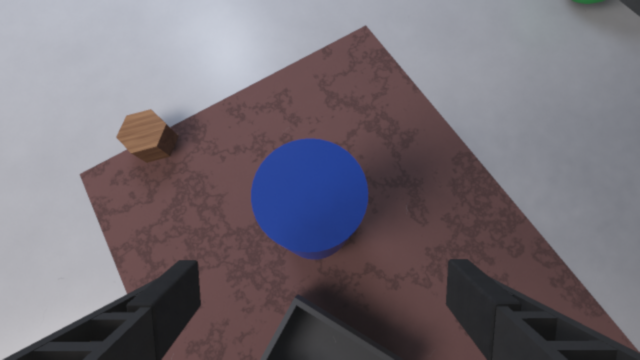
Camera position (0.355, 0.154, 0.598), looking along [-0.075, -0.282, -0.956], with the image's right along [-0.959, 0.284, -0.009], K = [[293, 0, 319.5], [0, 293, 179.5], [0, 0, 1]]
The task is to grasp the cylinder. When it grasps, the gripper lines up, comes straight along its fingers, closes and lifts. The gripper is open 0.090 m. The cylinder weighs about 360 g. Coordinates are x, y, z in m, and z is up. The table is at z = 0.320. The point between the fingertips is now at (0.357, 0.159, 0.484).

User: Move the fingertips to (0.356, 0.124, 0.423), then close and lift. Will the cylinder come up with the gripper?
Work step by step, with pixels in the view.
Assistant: Open fingertips: (232, 218) and (382, 218)
Their height above the table: 0.103 m
Way in: clear.
The fingers overlap it by 0.020 m from their tips.
Width at the pads: 0.064 m
Once gripped, the pads press on it about 10° from head-on.
Weight: about 360 g
Center of mass: (312, 211)
The pads can hold that.
Answer: Yes.

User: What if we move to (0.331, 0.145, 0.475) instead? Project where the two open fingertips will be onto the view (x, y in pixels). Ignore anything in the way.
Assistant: (264, 228) and (481, 227)
